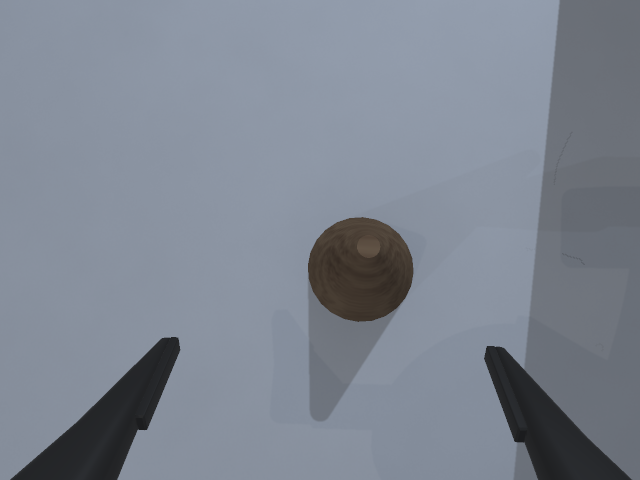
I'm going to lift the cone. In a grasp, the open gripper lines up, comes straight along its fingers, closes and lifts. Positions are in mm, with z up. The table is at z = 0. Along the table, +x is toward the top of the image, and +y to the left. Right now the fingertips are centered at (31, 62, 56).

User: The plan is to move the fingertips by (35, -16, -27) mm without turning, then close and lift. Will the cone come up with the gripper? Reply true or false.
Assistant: true
